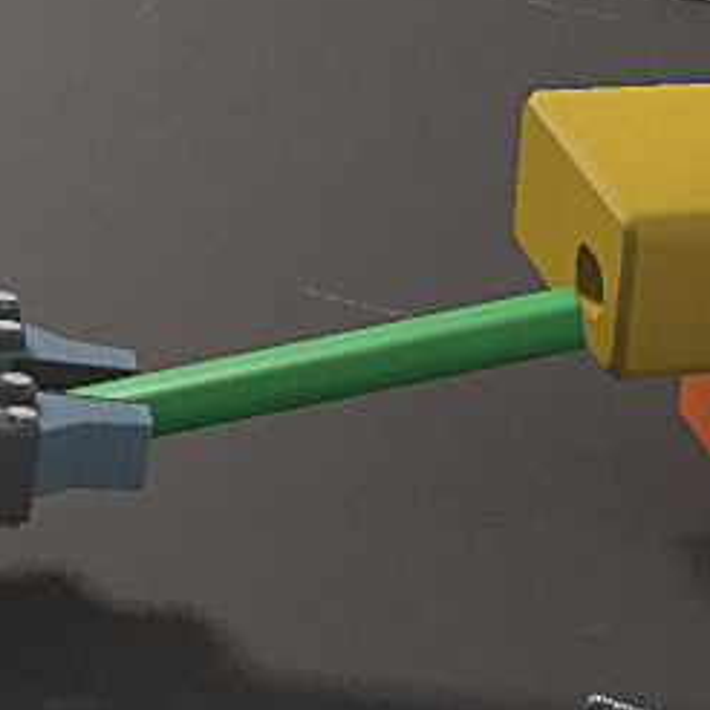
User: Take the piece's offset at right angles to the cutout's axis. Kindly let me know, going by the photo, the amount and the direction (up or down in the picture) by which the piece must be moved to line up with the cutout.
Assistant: Up, 5.9 mm
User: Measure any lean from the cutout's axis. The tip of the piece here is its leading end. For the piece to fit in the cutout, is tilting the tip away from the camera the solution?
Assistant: Yes
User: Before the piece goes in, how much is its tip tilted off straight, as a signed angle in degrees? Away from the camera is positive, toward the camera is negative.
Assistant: -12.2°
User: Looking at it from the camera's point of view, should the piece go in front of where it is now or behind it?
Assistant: behind
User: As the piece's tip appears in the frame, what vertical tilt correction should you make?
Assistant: Tip tilted down
